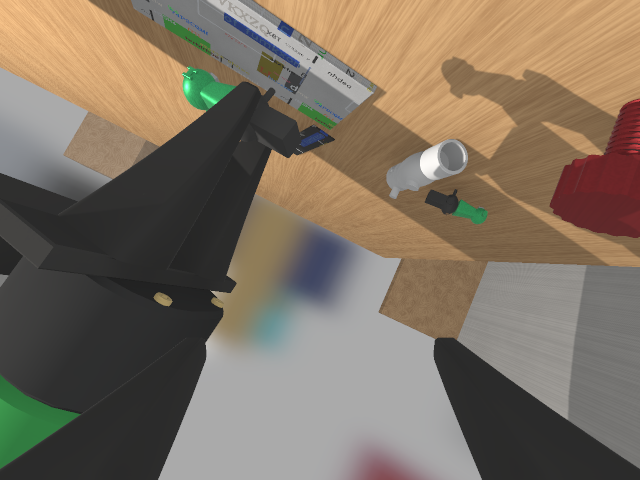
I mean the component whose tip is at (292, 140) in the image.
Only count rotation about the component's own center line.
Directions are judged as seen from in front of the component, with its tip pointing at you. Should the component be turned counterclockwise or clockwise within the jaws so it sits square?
Counterclockwise
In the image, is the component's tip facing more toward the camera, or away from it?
Toward
